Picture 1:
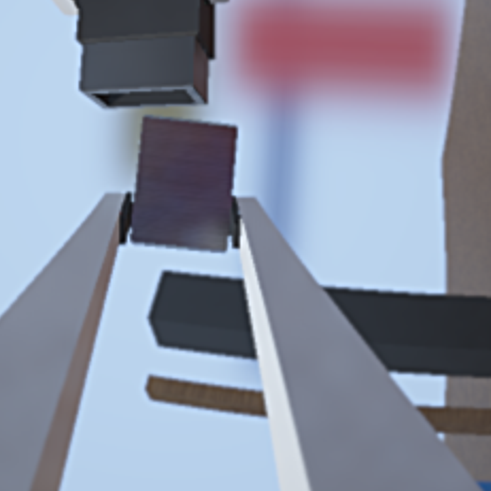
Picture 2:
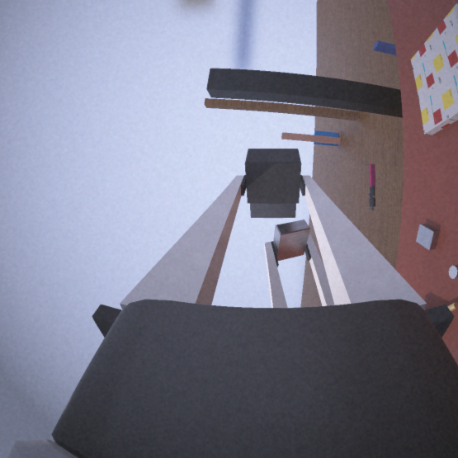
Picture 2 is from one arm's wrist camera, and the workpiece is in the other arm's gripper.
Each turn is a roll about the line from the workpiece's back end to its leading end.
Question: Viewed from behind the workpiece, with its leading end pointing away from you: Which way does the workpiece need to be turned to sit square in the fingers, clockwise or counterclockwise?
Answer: counterclockwise

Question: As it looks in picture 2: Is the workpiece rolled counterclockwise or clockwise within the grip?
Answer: counterclockwise

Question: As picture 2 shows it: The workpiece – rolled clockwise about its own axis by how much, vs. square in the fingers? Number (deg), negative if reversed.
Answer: -5
